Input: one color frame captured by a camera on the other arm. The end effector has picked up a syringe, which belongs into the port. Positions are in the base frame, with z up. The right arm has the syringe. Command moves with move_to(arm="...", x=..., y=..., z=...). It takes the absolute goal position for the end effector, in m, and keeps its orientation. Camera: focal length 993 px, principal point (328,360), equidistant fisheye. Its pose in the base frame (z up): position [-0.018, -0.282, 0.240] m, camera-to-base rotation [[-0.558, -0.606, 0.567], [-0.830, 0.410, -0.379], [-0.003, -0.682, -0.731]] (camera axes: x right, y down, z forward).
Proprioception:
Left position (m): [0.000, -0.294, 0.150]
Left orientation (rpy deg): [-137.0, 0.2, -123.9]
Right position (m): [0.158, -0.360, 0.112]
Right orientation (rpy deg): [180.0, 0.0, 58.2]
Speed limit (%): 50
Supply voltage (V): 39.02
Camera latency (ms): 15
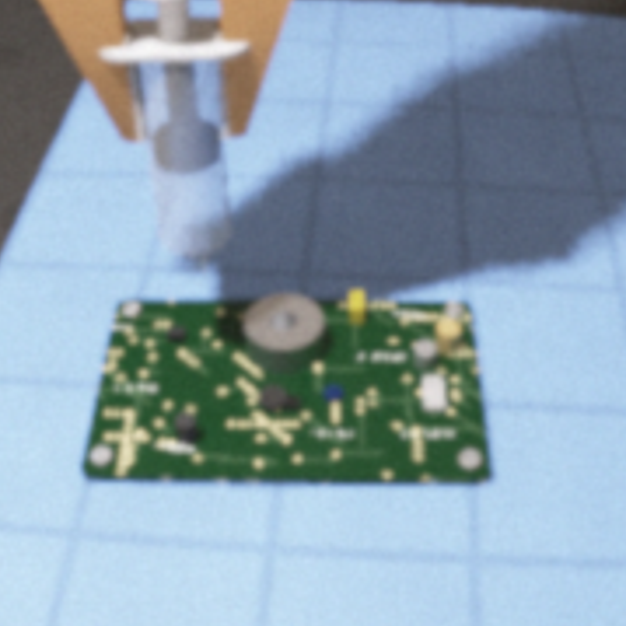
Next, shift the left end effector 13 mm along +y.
move_to(arm="left", x=0.000, y=-0.281, z=0.150)
